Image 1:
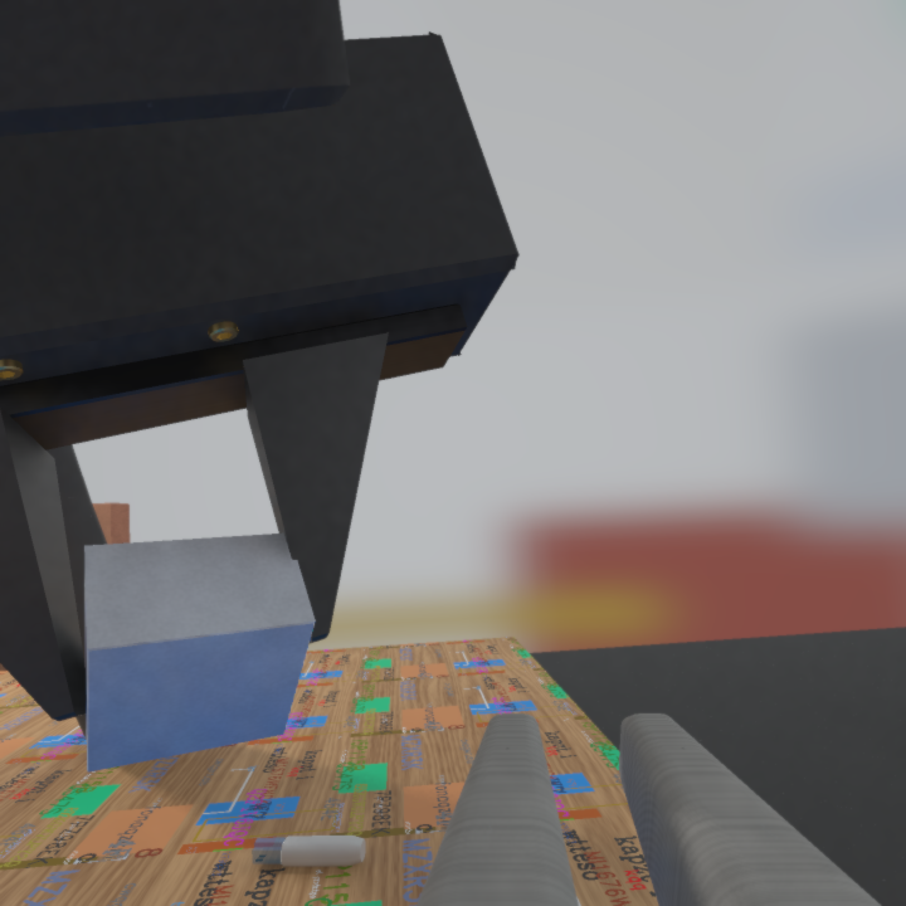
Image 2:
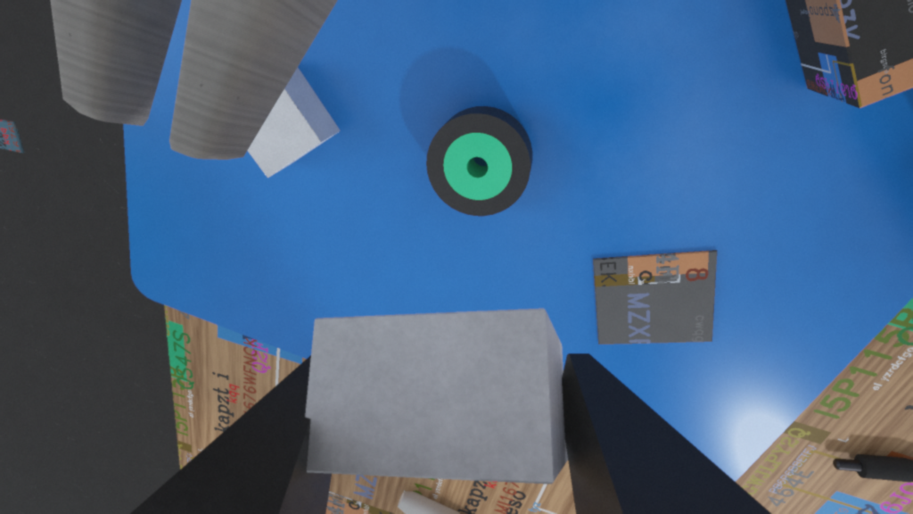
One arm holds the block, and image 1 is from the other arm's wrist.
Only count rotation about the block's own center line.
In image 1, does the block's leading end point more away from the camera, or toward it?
Toward
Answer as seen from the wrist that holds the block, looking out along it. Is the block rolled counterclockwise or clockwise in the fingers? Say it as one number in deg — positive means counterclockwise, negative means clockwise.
16
